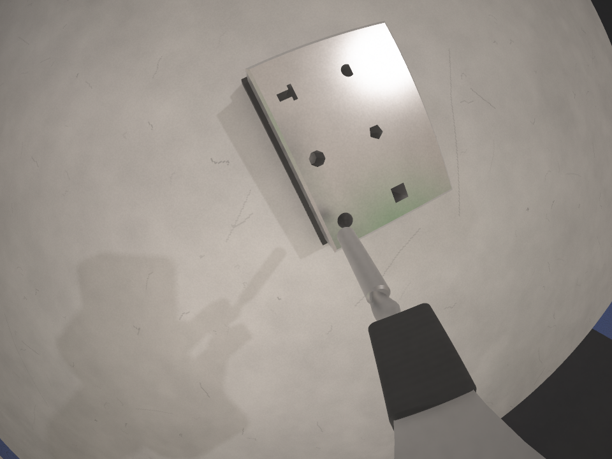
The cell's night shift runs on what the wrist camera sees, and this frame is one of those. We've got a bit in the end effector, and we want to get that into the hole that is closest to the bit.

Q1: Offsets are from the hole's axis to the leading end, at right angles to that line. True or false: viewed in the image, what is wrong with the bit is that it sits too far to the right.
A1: False

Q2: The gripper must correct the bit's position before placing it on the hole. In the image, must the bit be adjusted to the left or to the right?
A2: To the right

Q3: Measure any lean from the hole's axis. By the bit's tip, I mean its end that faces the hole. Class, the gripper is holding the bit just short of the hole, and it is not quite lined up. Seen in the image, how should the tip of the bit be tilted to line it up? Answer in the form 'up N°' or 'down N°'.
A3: down 9.5°

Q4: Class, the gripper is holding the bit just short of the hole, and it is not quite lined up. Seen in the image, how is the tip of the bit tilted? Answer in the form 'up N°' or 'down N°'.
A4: up 9.5°

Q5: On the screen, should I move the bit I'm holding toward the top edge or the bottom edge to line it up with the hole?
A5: top
